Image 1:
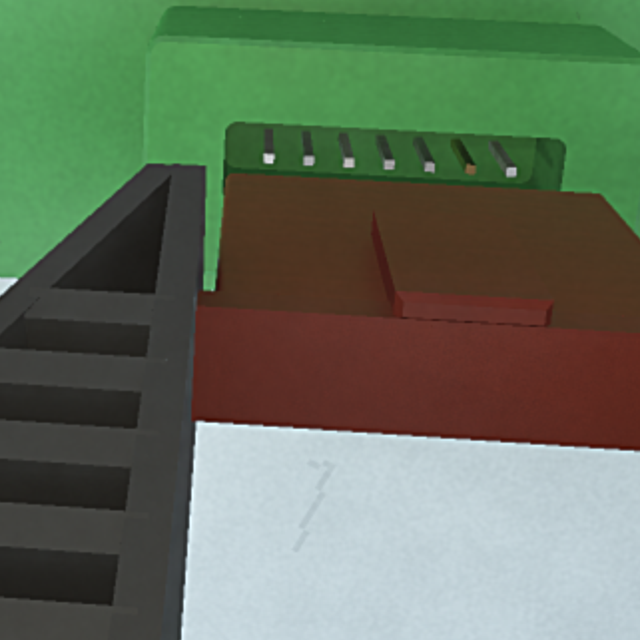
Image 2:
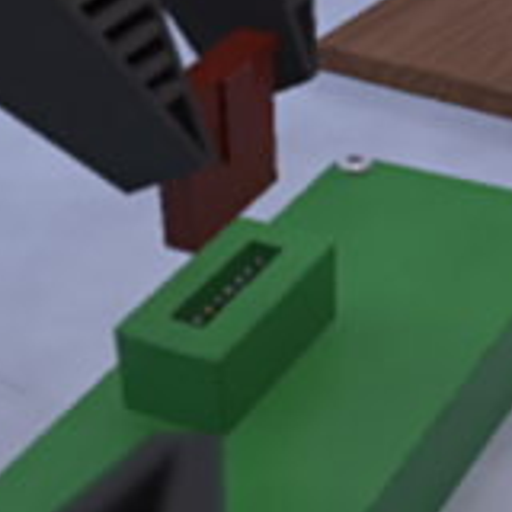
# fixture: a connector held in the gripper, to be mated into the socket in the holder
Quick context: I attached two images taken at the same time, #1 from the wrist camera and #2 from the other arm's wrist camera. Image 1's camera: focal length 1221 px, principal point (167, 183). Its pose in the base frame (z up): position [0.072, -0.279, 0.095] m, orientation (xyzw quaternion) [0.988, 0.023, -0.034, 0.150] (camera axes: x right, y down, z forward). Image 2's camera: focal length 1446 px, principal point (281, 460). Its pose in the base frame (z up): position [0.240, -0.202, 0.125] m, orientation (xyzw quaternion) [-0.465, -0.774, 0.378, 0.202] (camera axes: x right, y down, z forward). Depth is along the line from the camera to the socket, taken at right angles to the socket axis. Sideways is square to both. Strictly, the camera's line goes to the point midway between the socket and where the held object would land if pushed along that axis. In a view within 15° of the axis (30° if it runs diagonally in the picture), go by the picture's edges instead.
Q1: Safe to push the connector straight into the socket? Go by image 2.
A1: Yes. It's lined up and straight, so slide it straight in.
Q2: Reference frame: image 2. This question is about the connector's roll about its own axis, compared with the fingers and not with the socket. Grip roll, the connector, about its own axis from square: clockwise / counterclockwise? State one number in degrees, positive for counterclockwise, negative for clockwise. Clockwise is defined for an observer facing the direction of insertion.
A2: 0.0
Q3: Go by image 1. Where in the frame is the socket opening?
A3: (391, 170)
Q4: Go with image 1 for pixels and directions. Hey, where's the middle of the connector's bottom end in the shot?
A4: (409, 222)
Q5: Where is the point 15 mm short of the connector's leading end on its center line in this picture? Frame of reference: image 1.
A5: (442, 314)
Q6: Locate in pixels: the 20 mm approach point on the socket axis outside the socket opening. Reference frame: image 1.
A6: (426, 269)
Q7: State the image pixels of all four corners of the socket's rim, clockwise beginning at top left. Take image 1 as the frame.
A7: (225, 121), (567, 138), (556, 220), (221, 201)
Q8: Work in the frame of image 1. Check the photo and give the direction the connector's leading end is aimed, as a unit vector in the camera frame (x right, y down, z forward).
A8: [0.07, -0.30, 0.95]
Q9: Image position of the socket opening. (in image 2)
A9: (228, 282)
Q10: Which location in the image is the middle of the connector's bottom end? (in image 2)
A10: (223, 214)
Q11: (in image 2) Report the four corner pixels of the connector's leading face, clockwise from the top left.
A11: (162, 248), (247, 174), (279, 181), (196, 257)
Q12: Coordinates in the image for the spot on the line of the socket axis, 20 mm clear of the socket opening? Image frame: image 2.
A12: (219, 162)
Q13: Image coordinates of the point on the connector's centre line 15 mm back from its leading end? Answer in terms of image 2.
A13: (216, 119)
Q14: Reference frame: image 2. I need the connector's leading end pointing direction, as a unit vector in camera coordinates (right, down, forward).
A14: [0.04, 0.77, 0.63]
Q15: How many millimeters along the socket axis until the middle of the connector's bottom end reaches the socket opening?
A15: 12 mm
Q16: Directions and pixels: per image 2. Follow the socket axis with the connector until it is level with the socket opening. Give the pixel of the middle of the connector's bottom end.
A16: (228, 282)
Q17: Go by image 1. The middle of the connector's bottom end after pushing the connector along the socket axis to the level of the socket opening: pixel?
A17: (391, 170)
